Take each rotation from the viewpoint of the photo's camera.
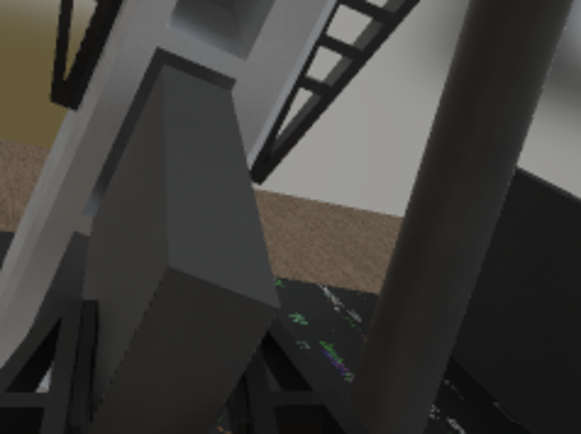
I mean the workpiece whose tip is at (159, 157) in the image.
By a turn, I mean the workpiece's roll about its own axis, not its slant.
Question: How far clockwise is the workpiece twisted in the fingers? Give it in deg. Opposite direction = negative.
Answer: 24
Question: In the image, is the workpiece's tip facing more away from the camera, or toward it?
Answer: away
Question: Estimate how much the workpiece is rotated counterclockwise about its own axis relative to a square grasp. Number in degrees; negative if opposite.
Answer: -24
